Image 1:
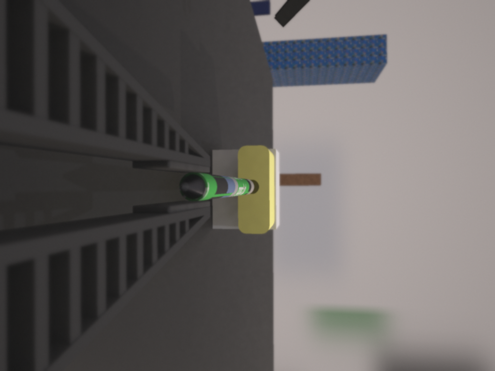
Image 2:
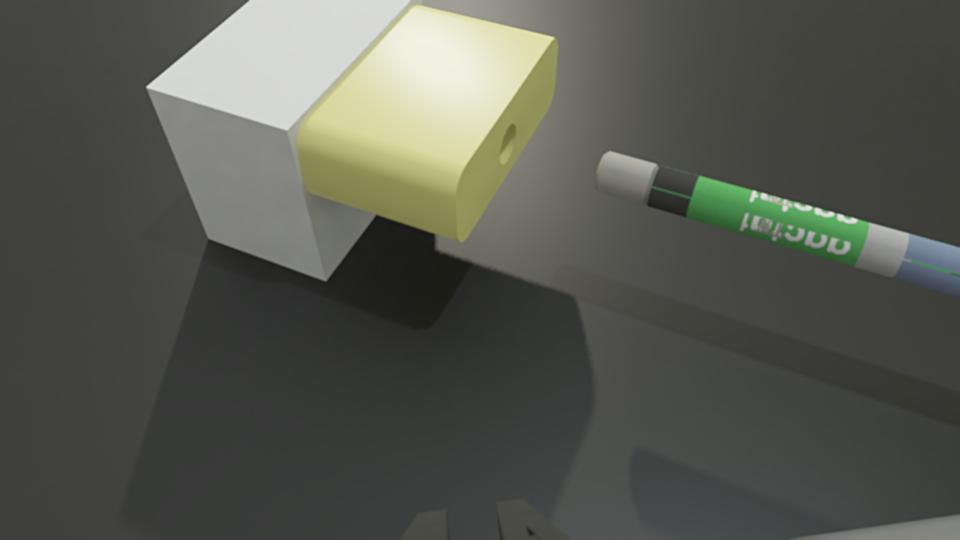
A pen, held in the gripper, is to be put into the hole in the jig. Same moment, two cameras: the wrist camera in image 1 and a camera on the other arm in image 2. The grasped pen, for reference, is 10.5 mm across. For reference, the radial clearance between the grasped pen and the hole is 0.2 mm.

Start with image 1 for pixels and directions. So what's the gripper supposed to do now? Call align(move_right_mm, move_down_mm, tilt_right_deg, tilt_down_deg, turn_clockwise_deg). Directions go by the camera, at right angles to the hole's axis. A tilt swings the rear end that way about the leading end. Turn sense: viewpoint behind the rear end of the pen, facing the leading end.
align(0.1, 0.1, 0, 0, 0)
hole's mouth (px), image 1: (251,186)
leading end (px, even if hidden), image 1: (246,186)
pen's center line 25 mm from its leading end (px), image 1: (240,186)
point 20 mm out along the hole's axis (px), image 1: (247,186)
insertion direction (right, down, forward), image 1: [0.15, 0.00, 0.99]
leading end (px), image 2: (600,170)
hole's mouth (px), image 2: (508,143)
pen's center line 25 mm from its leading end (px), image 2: (698,198)
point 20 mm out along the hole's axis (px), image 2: (580,164)
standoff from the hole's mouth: 25.2 mm
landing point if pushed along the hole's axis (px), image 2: (507,144)
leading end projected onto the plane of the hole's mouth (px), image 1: (251,186)
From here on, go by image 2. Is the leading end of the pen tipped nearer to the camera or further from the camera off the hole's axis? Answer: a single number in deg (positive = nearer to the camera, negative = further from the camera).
-0.1
